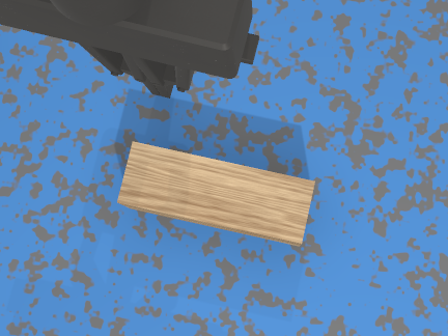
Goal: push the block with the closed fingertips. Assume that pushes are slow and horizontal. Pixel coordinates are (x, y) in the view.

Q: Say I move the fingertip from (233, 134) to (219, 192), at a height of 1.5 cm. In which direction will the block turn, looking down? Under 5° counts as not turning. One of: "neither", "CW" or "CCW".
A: neither

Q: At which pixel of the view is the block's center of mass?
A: (218, 195)

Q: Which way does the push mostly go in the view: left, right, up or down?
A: down
